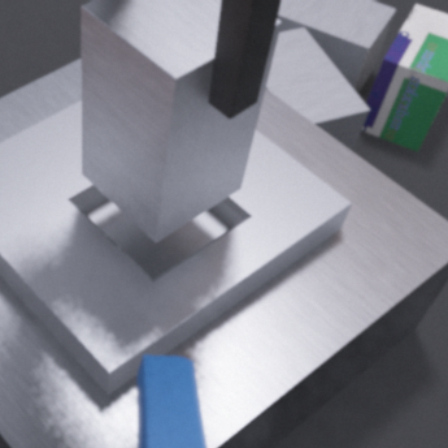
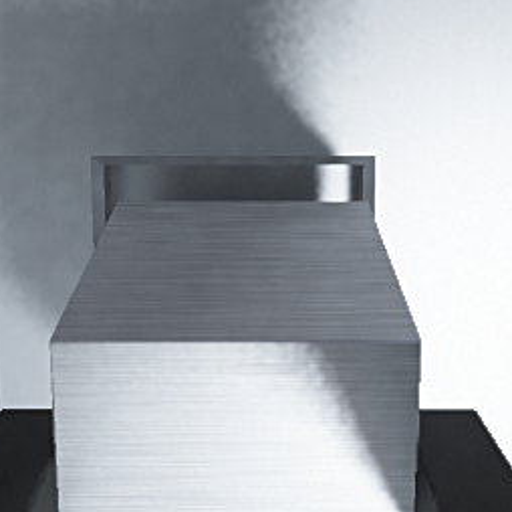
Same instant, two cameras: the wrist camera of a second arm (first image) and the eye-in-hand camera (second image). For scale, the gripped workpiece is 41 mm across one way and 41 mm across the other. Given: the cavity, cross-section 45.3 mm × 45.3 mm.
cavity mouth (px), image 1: [159, 207]
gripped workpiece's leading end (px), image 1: [161, 181]
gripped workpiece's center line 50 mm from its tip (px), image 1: [174, 67]
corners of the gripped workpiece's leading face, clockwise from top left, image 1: [81, 174], [165, 127], [241, 189], [155, 243]
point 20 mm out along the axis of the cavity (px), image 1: [164, 169]
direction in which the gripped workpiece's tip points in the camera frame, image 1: [-0.02, 0.56, 0.83]
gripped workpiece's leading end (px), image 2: [243, 319]
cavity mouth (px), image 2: [233, 293]
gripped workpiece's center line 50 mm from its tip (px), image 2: [239, 443]
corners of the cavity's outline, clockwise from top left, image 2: [102, 167], [364, 167], [358, 412], [110, 412]
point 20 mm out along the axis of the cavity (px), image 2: [231, 330]
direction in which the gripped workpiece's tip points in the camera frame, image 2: [0.00, -0.26, 0.97]
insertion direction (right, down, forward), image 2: [0.00, -0.26, 0.97]
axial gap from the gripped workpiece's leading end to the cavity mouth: 12 mm
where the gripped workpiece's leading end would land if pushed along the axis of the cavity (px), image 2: [244, 299]
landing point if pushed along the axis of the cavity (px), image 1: [158, 203]
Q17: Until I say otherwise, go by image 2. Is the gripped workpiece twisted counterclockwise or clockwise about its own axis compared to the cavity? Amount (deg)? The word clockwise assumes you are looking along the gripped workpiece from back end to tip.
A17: 0.0°
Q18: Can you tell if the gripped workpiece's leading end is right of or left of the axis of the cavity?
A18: right
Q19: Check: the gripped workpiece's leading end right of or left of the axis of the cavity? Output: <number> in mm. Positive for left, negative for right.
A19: -2
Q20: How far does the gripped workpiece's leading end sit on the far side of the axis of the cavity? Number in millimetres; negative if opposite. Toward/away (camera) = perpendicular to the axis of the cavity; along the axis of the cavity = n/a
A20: 1
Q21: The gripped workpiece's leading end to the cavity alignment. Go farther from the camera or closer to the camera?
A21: closer
